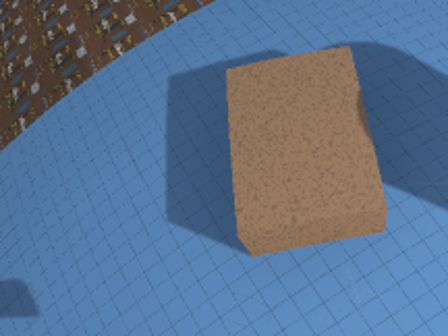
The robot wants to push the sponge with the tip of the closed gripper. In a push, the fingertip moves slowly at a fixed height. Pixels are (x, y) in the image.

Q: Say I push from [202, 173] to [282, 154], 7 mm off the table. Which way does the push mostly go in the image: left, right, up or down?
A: right

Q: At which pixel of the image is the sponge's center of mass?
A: [301, 143]

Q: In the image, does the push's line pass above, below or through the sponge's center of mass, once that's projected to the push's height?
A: Through it

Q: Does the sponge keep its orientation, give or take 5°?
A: Yes.
